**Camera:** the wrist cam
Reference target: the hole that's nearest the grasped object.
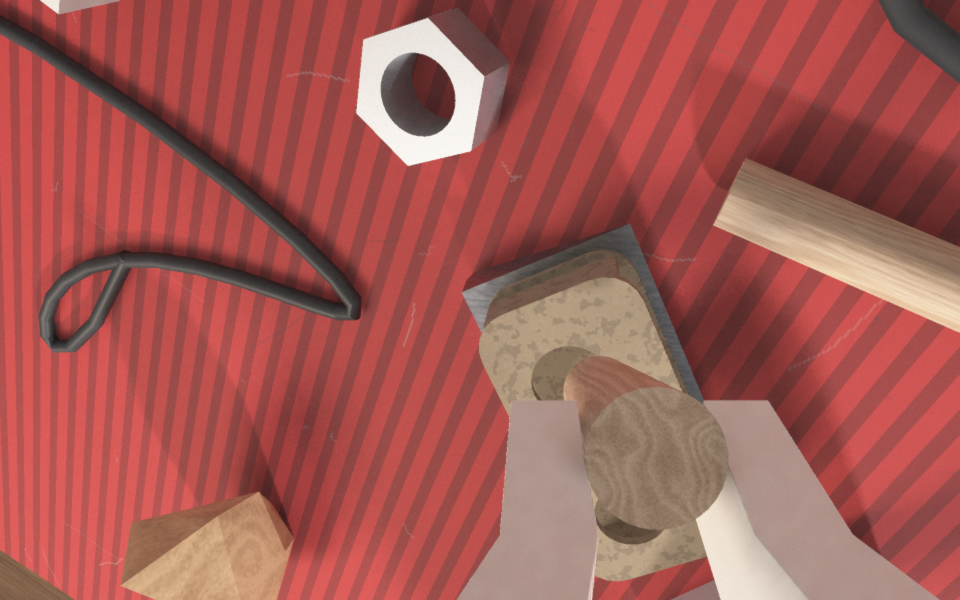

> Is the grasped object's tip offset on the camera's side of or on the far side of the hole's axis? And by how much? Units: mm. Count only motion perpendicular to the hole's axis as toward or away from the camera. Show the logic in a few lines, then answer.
Tip at [599, 392], hole at [570, 382]
Gap along the axis ≈ 13.4 mm
Pushed straight in, it lands at [598, 367]
Its miss has a component of 14.7 px towards the camera
Scale that way ≈ 3.7 px/mm
Offset = 14.7 / 3.7 = 4.0 mm
=> camera's side, 4.0 mm
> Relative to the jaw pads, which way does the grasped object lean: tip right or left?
right
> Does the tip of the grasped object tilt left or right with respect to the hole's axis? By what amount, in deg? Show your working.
Tip at [599, 392]
50 mm back along its center line: [621, 417]
If it were straight, that would be at [606, 523]
The difference has a component of 15.5 px right
At about 5.98 px/mm, that's 15.5 / 5.98 = 2.6 mm
Its tail end leans asin(2.6 / 50) = 3° that way, so its tip points left
=> left, 3°
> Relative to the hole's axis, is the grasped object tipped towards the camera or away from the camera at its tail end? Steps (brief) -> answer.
Tip at [599, 392]
50 mm back along its center line: [621, 417]
If it were straight, that would be at [606, 523]
The difference has a component of 94.7 px towards the camera
At about 5.12 px/mm, that's 94.7 / 5.12 = 18.5 mm
Its tail end leans asin(18.5 / 50) = 22° that way, so its tip points away from the camera
=> towards
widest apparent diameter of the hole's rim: 78 px
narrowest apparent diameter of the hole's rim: 70 px
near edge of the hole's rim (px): [569, 346]
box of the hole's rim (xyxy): [531, 346, 609, 416]
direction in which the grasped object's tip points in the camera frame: [0.07, 0.03, 1.00]
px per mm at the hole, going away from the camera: 3.7
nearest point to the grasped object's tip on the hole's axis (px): [569, 407]
